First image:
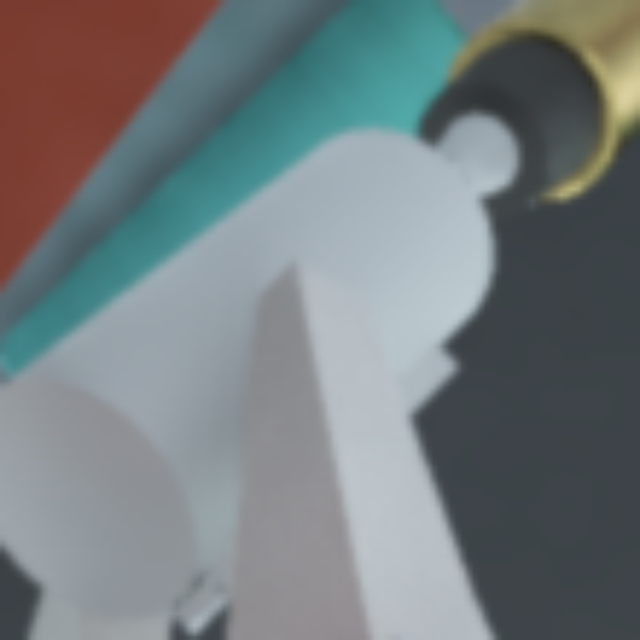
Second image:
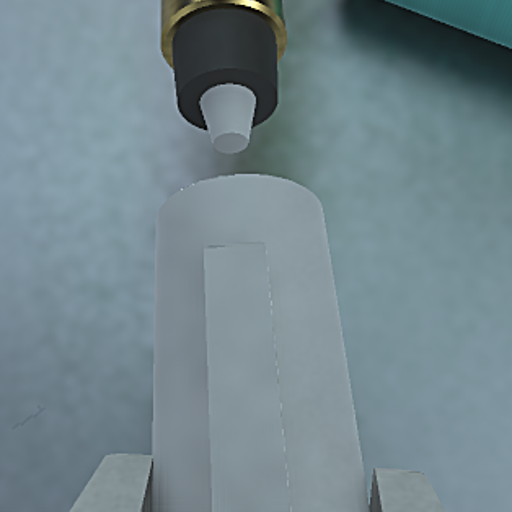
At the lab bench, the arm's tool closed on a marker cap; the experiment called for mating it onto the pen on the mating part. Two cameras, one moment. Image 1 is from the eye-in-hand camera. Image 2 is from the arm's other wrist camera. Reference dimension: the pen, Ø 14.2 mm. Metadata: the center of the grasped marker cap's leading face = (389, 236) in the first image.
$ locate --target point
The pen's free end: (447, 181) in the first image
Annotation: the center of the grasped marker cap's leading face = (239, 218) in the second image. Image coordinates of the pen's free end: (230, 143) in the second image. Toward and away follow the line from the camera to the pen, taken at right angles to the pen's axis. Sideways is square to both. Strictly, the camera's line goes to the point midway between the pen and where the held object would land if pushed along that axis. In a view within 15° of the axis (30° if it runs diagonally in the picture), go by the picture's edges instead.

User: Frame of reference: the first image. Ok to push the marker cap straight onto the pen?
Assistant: Yes. It's lined up and straight, so guide it straight on.
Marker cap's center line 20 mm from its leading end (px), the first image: (265, 343)
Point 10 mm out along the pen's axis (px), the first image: (393, 227)
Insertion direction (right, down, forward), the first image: [0.56, -0.52, 0.64]
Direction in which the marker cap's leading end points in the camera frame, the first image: [0.57, -0.52, 0.64]
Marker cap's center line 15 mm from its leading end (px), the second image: (249, 352)
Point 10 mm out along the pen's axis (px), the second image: (235, 215)
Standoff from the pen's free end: 11 mm
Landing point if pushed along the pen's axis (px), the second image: (234, 141)
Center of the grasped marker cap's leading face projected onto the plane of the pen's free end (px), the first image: (446, 186)
